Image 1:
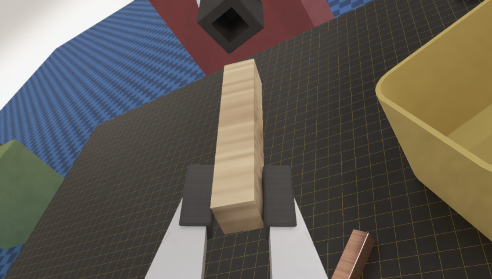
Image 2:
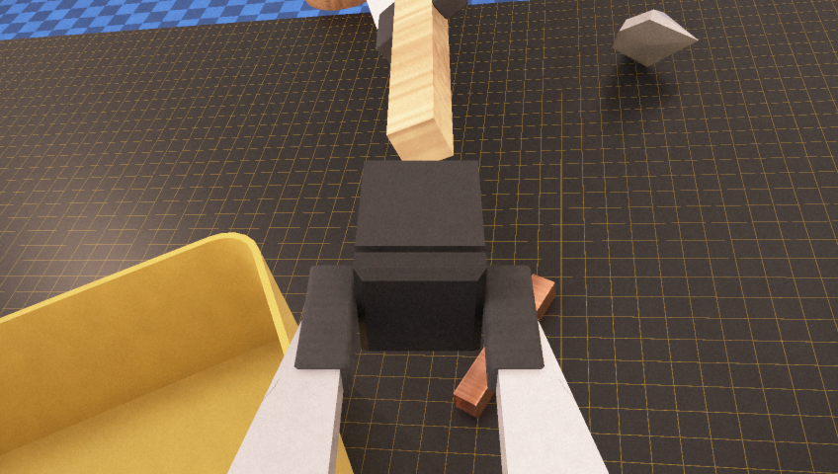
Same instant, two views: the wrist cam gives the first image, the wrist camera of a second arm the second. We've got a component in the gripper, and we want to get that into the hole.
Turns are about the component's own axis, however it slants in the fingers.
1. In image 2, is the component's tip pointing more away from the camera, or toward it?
Toward
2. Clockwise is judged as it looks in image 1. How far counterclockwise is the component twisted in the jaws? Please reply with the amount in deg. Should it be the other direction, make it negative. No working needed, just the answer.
17
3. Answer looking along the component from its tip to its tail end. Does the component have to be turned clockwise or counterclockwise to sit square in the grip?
Counterclockwise
